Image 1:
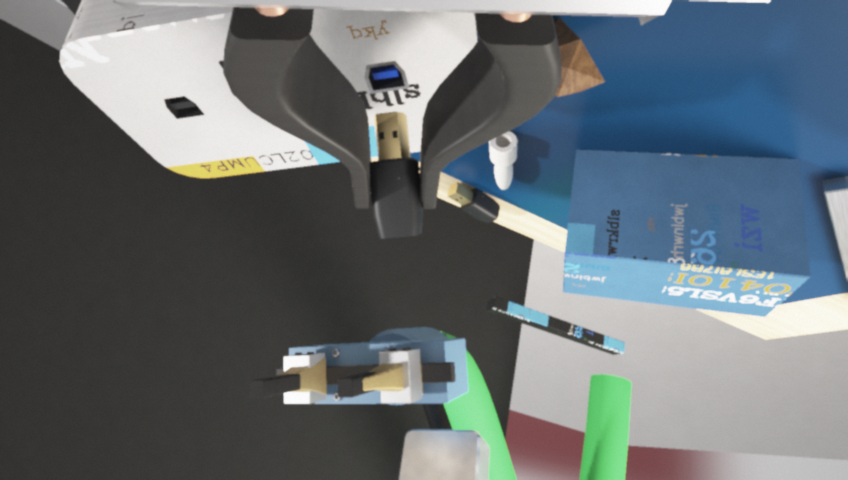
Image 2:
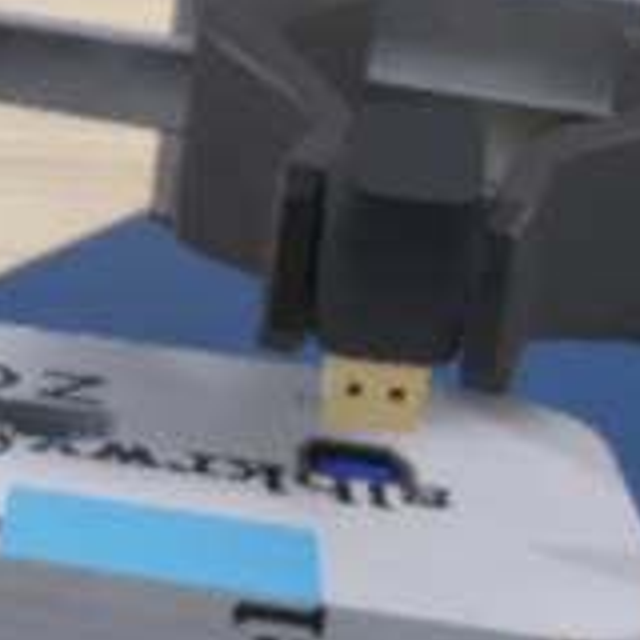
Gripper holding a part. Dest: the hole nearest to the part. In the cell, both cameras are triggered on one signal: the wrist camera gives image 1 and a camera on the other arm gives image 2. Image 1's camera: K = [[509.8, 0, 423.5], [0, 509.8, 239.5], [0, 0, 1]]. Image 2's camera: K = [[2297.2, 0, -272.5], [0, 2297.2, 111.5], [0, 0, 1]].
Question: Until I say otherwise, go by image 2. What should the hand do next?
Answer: Tilt the part's tail end 32.2 degrees farther from the camera, pivoting on its tip. Shift the part 5.2 mm farther from the camera. Then slide it straight in.
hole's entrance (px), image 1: (385, 77)
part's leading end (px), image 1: (389, 114)
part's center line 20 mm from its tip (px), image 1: (396, 191)
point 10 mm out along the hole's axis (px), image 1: (385, 107)
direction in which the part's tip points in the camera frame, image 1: [-0.09, -0.99, -0.08]
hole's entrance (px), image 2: (354, 461)
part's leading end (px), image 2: (367, 399)
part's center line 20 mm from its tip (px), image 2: (397, 250)
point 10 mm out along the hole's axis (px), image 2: (369, 358)
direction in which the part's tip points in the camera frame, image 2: [0.07, 0.71, 0.70]
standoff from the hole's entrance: 7.9 mm
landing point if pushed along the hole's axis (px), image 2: (355, 481)
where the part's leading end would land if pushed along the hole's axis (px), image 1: (389, 91)
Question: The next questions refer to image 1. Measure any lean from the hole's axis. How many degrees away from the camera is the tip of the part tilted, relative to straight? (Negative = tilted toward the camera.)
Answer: -31.7°
